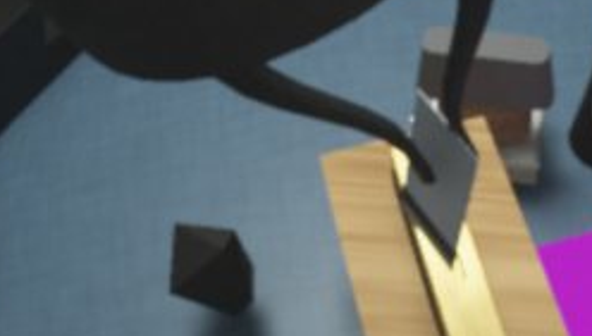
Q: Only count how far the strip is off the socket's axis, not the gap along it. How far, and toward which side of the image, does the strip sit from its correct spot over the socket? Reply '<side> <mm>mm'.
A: left 7mm
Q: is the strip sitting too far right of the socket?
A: no
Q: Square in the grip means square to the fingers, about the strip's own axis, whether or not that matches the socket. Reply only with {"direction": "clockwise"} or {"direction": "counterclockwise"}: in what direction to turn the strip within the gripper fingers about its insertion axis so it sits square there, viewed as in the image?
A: {"direction": "clockwise"}
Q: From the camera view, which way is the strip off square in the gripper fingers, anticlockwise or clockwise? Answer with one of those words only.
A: anticlockwise
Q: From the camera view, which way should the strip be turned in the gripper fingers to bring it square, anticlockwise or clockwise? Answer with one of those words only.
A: clockwise
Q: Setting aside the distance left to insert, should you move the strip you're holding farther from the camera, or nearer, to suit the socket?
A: Farther
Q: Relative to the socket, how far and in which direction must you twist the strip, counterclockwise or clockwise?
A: Twist it 18° clockwise.
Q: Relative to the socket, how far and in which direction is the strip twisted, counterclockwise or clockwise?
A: It's twisted 18° counterclockwise.
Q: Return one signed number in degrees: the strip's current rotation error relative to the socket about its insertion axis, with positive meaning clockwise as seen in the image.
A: -18
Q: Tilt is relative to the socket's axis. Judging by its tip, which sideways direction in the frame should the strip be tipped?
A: Right
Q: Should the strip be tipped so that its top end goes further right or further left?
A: left
